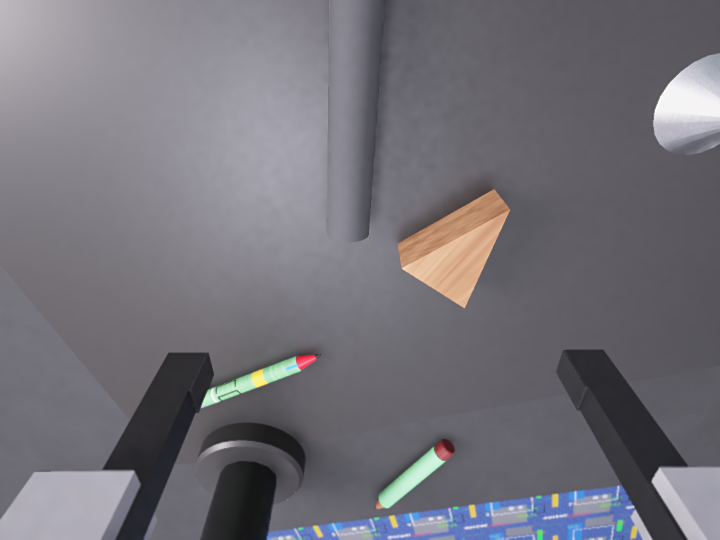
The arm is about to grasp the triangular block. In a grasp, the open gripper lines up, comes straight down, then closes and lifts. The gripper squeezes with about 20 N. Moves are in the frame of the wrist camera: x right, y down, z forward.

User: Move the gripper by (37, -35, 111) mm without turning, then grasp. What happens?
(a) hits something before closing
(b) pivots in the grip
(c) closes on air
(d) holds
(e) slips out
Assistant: d

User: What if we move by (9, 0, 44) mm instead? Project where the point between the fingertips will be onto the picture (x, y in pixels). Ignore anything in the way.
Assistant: (401, 338)

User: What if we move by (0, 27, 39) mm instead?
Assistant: (379, 408)

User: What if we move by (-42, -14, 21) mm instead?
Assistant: (266, 310)

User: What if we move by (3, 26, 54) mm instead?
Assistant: (385, 395)
